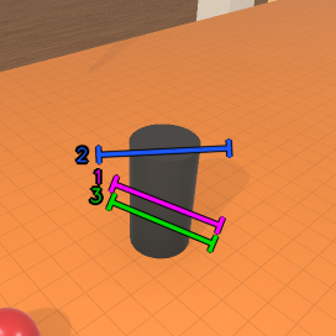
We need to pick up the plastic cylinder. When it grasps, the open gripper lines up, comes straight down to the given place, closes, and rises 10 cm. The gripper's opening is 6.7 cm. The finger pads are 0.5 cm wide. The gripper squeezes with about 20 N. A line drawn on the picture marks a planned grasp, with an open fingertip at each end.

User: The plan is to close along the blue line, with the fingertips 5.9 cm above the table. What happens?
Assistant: It's held firmly, and lifts cleanly.
